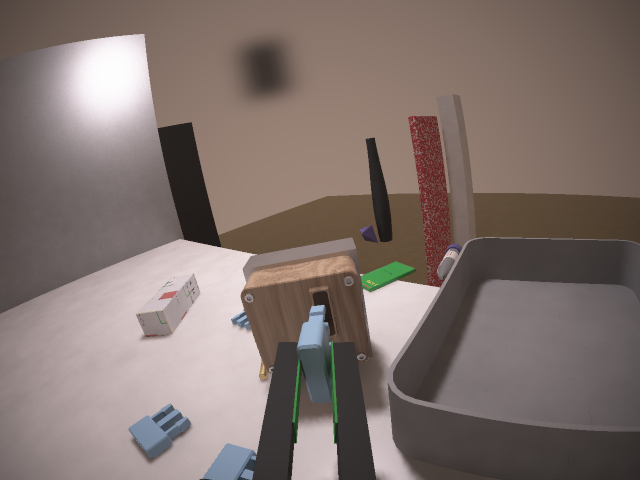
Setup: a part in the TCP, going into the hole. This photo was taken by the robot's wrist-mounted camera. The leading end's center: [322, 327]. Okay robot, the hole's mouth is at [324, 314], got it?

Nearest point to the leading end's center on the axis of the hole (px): [324, 333]
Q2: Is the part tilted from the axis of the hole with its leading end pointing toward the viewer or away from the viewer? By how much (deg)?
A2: 1° toward
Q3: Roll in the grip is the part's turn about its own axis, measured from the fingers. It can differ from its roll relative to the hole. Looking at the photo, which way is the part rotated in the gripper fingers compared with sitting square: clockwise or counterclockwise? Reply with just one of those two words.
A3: counterclockwise
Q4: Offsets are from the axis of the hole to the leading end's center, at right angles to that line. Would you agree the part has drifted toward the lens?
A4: Yes
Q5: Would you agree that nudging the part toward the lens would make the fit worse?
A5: Yes
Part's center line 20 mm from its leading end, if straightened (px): [322, 352]
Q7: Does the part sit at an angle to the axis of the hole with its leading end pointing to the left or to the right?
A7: Right
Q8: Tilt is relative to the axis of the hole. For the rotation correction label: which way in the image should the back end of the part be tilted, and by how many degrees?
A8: Right, 4°
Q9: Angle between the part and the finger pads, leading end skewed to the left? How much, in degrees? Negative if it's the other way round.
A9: -4
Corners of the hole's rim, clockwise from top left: [311, 293], [326, 290], [336, 334], [321, 337]
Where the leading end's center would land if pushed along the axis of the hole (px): [322, 308]
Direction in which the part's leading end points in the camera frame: [0.08, -0.29, 0.95]
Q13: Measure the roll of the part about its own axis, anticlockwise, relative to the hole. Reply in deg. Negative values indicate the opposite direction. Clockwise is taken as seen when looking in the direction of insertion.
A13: -1
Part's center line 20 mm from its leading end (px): [319, 352]
